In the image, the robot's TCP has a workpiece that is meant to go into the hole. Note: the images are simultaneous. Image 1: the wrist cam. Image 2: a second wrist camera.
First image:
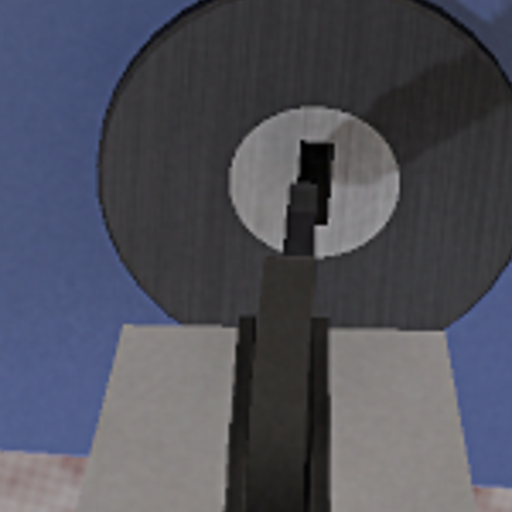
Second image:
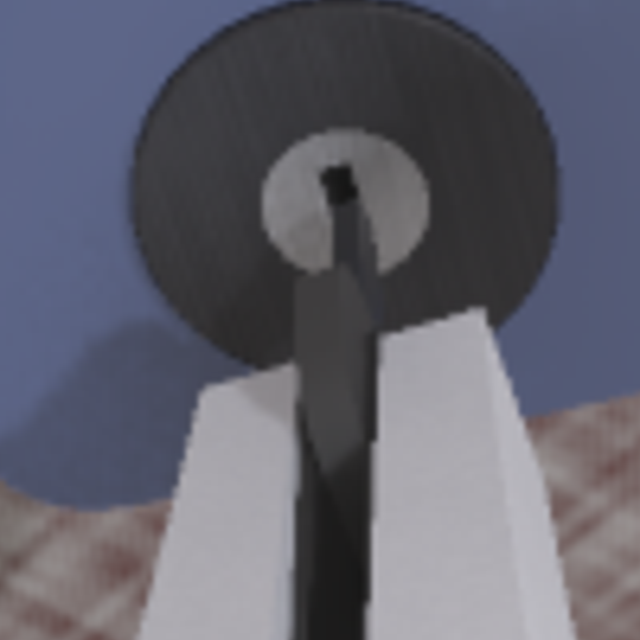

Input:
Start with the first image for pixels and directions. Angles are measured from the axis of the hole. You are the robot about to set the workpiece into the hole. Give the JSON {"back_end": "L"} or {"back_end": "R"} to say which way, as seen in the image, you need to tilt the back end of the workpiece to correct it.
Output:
{"back_end": "R"}

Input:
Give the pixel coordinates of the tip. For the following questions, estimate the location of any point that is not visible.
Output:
(303,194)

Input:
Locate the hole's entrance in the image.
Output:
(314,182)

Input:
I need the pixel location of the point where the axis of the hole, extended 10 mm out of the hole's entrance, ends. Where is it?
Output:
(313,260)

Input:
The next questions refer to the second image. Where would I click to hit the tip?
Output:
(356,221)

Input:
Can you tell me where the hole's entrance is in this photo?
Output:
(345,206)

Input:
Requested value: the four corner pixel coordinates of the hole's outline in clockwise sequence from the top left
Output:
(316,169), (349,162), (373,241), (341,249)

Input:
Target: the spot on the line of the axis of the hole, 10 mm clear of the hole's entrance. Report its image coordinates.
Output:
(344,272)

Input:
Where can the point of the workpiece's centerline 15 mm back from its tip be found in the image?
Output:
(362,326)

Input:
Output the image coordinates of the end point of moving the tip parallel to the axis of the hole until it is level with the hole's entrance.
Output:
(356,207)

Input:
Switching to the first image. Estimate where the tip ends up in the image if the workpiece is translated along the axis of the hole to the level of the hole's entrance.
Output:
(303,178)
